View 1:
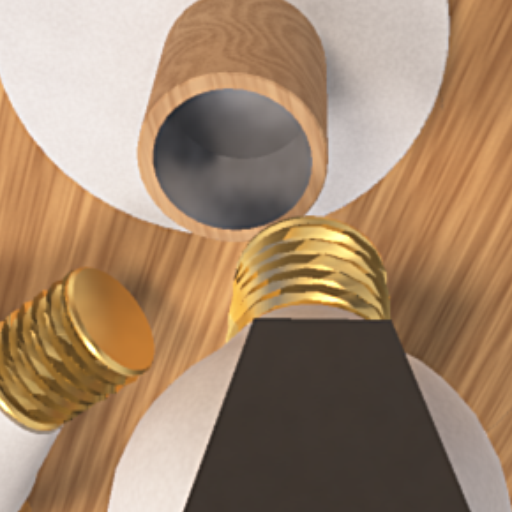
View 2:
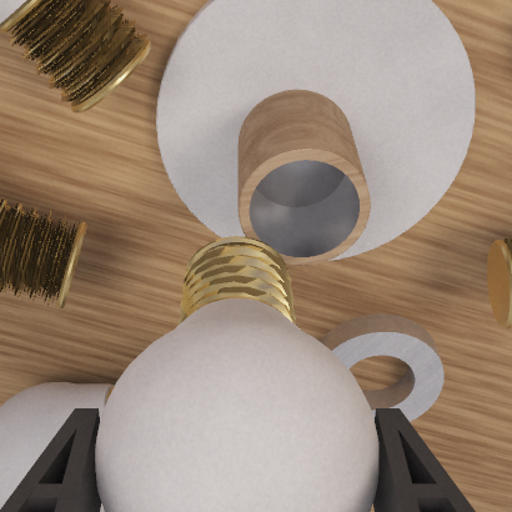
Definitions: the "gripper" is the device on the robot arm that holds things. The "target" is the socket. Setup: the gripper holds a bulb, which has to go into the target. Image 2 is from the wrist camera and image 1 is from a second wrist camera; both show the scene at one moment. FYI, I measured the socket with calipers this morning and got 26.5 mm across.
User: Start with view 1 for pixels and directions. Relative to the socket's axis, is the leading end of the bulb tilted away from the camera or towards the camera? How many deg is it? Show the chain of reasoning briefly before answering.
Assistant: Leading end at (310, 277)
10 mm back along its center line: (310, 312)
If it were straight, that would be at (309, 312)
The difference has a component of 0.0 px towards the camera
At about 5.09 px/mm, that's 0.0 / 5.09 = 0.0 mm
Its back end leans asin(0.0 / 10) = 0° that way
Answer: 0 degrees
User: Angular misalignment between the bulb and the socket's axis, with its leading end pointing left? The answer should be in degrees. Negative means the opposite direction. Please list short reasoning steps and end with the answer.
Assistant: Leading end at (310, 277)
10 mm back along its center line: (310, 312)
If it were straight, that would be at (309, 312)
The difference has a component of 0.1 px right
At about 6.25 px/mm, that's 0.1 / 6.25 = 0.0 mm
Its back end leans asin(0.0 / 10) = 0° that way
Answer: 0
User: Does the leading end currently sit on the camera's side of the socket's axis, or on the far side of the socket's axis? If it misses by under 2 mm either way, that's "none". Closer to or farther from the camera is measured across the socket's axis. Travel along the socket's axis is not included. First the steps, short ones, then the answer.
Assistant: View 1: leading end at (310, 277), socket at (232, 162)
View 2: leading end at (237, 279), socket at (304, 210)
Let g be the gap along the axis, d the offset away from view 1's camera, and s the offset to the right in view 1
s ≈ 14.0 mm
In view 1 it looks 17.3 mm out along the axis: 0.48 g + 0.88 d - 0.07 s = 17.3
In view 2 it looks 13.8 mm out along the axis: 0.49 g - 0.2 d + 0.85 s = 13.8
Solving: g = 10.1 mm, d = 15.3 mm
Answer: far side
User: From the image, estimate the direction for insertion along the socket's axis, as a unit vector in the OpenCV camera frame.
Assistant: [0.00, -0.58, 0.82]
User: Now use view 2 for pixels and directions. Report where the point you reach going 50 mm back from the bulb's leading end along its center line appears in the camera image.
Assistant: (237, 428)
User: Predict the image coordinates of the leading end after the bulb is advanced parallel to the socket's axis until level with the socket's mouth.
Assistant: (237, 257)
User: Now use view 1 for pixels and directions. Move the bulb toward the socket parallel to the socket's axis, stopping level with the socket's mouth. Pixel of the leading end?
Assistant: (310, 245)
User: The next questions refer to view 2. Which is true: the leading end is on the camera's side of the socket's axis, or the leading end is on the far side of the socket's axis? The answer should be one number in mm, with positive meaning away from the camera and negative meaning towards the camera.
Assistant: 11.8
